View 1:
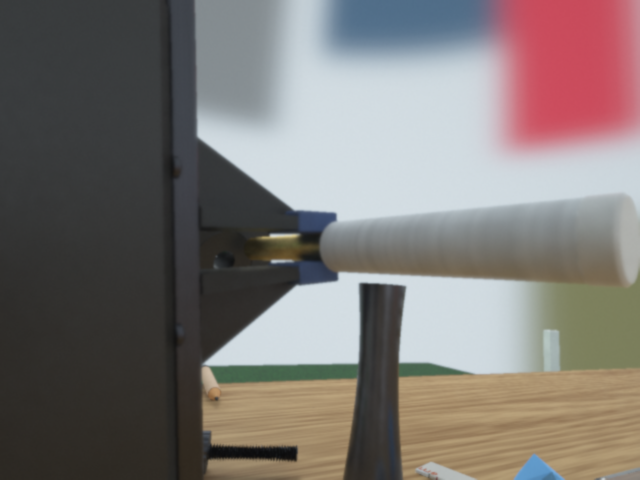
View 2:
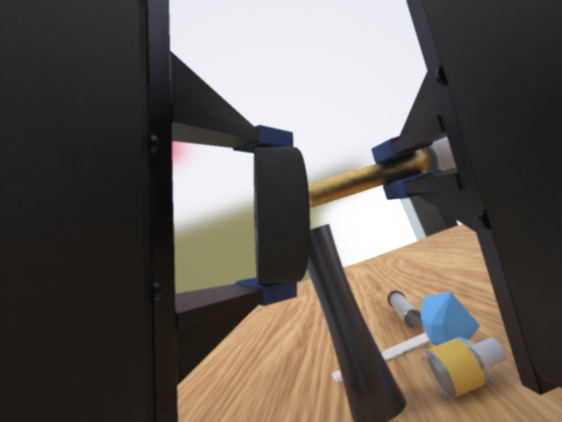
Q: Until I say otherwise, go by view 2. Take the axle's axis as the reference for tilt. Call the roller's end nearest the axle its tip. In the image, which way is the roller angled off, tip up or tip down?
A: Tip down
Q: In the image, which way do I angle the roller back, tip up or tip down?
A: Tip up
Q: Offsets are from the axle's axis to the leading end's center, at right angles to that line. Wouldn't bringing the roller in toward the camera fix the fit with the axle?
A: No
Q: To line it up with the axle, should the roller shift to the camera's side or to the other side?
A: the other side
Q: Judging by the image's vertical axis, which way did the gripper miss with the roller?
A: Down
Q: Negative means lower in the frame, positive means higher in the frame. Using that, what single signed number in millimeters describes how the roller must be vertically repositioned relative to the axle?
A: +4.7 mm
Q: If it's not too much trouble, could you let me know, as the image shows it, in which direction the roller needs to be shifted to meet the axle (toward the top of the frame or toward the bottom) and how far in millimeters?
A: Toward the top of the frame, 4.7 mm
